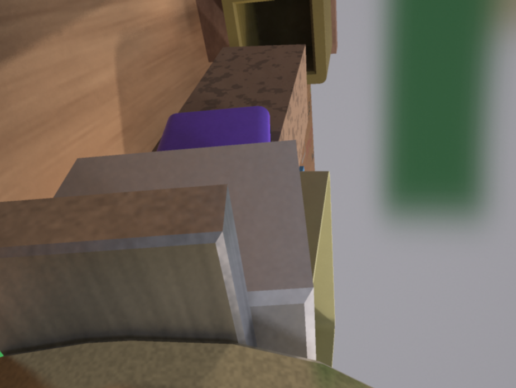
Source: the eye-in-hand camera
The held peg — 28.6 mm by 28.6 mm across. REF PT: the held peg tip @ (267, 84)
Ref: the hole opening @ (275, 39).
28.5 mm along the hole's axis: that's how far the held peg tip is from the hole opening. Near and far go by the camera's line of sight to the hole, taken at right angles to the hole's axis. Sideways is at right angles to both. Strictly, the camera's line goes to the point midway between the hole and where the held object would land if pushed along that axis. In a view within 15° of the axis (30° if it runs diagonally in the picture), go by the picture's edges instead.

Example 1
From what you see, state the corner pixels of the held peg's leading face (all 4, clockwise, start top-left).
(225, 48), (304, 45), (306, 118), (235, 118)
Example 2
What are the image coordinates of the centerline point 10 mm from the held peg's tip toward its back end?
(262, 97)
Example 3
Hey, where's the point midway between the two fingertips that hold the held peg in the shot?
(229, 182)
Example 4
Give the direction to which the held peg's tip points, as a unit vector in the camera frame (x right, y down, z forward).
[0.18, -0.62, 0.76]
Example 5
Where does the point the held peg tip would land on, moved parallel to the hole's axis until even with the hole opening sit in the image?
(279, 57)
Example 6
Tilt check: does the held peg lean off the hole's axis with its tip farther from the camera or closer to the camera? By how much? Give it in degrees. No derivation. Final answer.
1° closer
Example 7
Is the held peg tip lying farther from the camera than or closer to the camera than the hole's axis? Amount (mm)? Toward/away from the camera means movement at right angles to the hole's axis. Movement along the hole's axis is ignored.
5.8 mm farther
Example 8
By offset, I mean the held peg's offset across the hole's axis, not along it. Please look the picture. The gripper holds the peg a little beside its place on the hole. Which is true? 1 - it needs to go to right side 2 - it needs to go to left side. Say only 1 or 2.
2
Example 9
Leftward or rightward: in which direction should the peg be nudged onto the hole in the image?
Leftward
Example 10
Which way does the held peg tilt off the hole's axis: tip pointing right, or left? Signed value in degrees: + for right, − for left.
-1
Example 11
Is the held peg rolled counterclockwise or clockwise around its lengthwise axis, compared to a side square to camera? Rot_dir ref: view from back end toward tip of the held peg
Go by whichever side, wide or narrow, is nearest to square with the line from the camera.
counterclockwise
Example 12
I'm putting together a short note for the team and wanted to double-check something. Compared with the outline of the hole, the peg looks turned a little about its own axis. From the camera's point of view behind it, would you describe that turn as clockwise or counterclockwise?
Clockwise
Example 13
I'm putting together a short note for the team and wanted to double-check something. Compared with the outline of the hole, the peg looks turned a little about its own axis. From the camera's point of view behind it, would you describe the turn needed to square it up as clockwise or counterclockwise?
Counterclockwise
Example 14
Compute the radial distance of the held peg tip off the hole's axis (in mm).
7.3
